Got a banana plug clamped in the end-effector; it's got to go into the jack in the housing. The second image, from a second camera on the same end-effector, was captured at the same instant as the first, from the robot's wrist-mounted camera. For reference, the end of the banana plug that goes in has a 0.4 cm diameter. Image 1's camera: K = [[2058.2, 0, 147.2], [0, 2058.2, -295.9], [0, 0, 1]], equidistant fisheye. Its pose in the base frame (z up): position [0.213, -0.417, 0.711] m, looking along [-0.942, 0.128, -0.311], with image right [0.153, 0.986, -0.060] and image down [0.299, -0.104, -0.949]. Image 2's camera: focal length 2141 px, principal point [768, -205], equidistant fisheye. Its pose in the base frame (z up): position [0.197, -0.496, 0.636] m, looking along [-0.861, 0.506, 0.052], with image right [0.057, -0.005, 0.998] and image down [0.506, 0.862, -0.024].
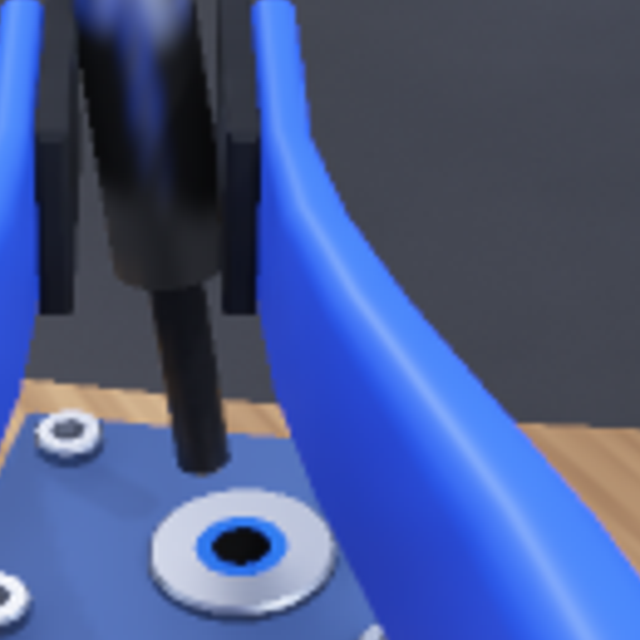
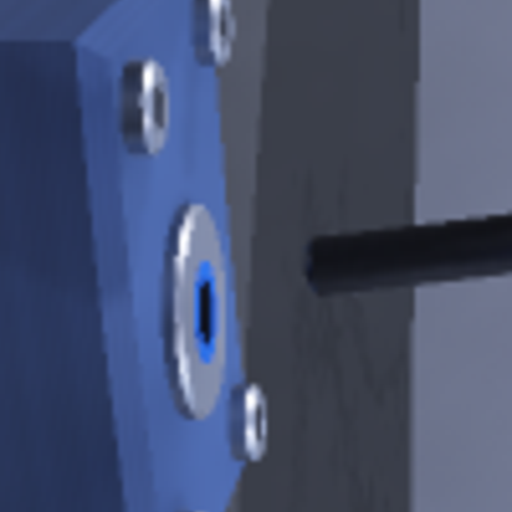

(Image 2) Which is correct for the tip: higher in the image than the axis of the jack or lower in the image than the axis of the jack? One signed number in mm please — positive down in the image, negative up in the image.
-2.9
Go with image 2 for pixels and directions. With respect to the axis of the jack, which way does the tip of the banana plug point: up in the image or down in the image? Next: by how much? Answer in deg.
down, 6 degrees
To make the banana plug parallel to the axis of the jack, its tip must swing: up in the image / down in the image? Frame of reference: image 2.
up
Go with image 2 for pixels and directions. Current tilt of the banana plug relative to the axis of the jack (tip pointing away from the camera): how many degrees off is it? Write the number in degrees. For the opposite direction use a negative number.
-1
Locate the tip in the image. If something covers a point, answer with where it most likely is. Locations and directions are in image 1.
[204, 465]
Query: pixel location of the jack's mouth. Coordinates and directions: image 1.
[241, 546]
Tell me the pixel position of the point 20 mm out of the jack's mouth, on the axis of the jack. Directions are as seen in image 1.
[231, 336]
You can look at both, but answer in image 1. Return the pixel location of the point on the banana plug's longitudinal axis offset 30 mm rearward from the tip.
[148, 108]
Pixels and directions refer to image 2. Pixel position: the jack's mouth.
[205, 312]
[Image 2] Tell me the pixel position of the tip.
[307, 268]
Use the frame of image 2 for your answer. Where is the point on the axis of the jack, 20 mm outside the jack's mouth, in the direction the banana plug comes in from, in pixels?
[506, 310]
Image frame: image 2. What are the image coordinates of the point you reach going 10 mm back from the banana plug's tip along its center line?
[457, 250]
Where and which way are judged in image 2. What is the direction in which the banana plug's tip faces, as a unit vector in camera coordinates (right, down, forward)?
[-0.99, 0.13, -0.09]
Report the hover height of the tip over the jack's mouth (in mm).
6.9 mm
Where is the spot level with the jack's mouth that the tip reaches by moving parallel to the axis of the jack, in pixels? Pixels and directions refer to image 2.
[204, 268]
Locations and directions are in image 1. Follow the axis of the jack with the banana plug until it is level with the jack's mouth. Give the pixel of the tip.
[208, 534]
